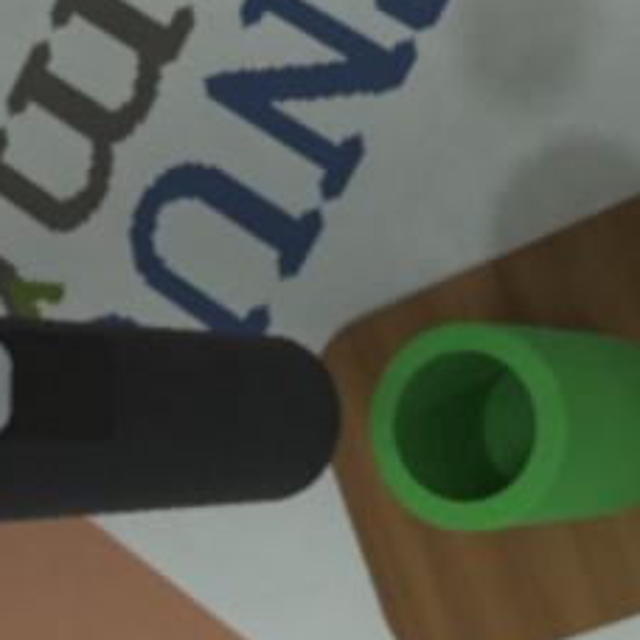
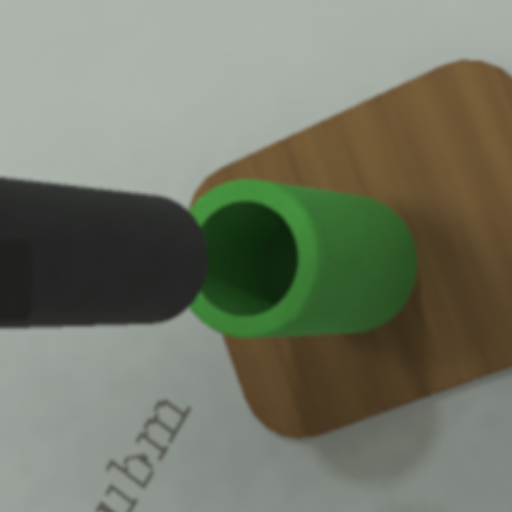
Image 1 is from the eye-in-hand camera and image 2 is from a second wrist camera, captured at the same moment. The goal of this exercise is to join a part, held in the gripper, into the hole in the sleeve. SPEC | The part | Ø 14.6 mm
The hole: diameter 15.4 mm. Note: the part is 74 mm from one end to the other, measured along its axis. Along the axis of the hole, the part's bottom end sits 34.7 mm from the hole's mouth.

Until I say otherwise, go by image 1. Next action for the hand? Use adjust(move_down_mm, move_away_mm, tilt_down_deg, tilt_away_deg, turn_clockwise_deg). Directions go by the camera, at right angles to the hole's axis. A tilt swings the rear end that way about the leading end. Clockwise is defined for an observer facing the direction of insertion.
adjust(0.9, -4.1, 0, 0, 0)
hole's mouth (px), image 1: (463, 426)
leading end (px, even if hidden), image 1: (270, 418)
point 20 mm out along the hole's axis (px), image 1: (382, 427)
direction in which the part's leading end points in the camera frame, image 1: [0.52, 0.01, 0.85]
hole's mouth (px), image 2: (244, 258)
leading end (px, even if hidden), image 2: (153, 259)
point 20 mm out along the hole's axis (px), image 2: (177, 255)
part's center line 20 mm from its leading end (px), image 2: (64, 256)
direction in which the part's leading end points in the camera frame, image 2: [0.52, 0.01, 0.85]
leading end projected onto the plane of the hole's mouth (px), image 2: (273, 264)
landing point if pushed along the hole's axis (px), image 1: (425, 417)
